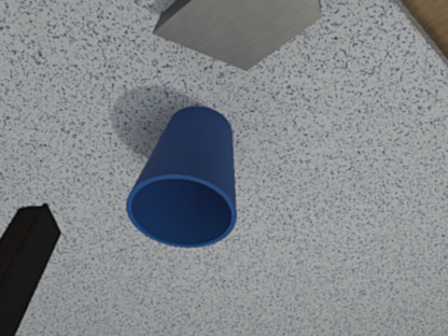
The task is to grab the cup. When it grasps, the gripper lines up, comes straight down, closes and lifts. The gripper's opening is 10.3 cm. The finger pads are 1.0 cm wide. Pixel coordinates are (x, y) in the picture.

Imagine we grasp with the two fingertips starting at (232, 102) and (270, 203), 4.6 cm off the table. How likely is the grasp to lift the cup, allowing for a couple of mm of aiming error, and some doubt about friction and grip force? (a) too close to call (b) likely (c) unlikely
c
